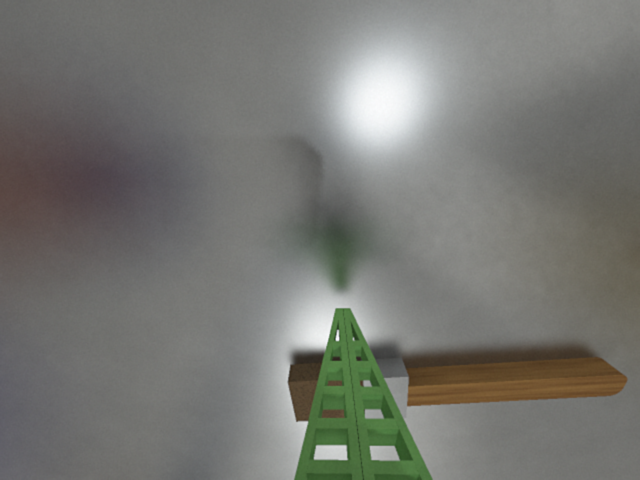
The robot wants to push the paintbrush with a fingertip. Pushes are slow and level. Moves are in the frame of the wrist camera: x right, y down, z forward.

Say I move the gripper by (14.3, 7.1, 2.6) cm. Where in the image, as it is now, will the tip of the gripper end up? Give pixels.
(560, 409)

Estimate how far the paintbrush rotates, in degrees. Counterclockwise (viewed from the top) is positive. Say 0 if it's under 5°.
-15

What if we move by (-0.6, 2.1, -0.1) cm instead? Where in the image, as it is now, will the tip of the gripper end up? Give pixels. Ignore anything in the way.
(332, 352)
